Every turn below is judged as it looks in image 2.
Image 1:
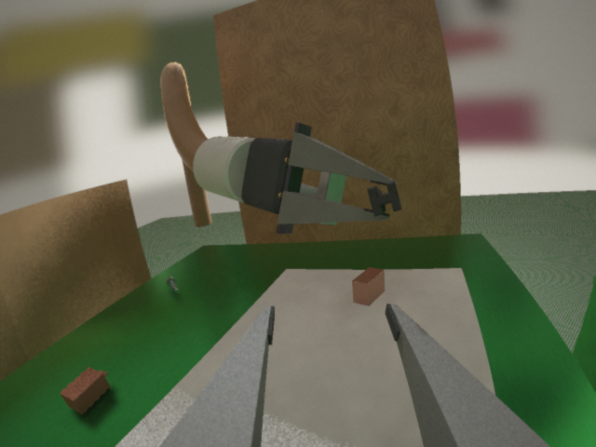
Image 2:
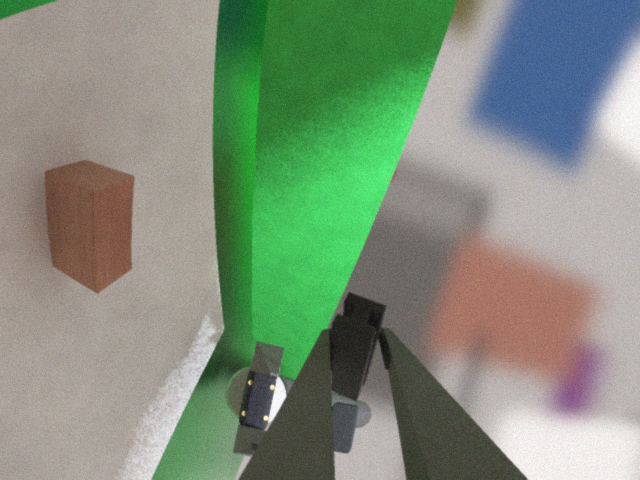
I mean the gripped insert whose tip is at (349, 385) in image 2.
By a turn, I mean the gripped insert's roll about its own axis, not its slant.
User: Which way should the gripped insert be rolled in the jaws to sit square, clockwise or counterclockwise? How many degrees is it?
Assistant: Counterclockwise, 27°
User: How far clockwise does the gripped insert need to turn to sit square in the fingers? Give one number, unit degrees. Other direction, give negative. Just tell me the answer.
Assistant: -27
